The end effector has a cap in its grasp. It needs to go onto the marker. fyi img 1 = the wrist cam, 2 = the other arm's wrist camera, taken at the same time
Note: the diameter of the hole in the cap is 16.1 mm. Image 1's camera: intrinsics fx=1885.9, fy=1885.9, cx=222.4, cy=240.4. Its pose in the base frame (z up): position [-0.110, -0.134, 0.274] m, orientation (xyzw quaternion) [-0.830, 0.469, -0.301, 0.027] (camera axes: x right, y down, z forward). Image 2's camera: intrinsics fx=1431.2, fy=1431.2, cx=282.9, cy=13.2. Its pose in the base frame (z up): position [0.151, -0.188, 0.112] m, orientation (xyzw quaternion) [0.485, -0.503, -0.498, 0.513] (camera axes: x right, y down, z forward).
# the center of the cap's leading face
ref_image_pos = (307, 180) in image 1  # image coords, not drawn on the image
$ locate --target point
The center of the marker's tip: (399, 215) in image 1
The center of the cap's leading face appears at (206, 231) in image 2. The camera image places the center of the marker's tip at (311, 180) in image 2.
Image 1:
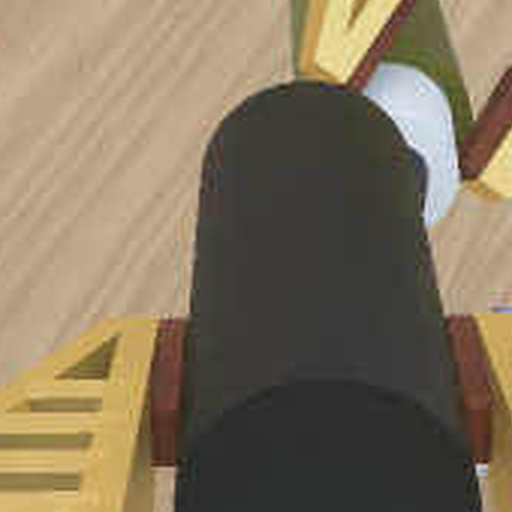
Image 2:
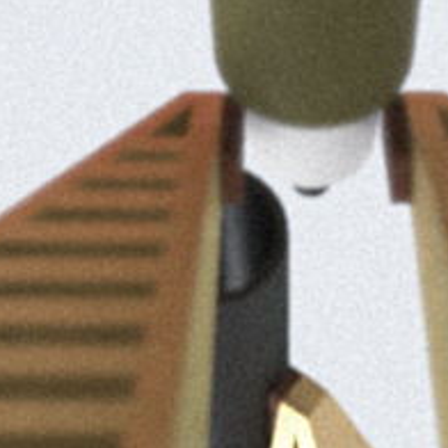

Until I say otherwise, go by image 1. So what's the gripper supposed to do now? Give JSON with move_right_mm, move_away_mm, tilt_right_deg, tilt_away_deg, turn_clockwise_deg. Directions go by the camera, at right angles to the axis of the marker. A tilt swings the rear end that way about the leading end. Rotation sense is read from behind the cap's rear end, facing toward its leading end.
{"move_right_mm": 8.2, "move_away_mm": 8.8, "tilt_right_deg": 0, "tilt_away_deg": 0, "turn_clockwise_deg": 0}
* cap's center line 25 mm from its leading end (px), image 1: (314, 297)
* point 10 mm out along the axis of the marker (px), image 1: (407, 257)
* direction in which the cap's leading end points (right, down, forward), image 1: [0.02, -0.39, 0.92]
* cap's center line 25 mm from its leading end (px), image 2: (216, 323)
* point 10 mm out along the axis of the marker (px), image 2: (310, 224)
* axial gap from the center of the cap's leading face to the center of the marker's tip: 10.5 mm
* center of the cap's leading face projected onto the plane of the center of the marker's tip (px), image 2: (201, 186)
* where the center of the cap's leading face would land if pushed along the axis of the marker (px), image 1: (304, 140)
